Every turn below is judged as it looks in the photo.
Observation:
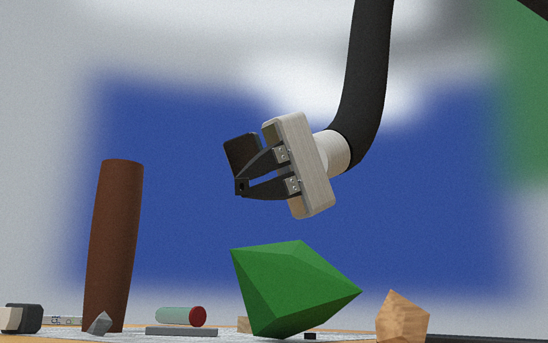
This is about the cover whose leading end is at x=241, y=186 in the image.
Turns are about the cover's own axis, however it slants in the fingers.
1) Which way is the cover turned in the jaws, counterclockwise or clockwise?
clockwise
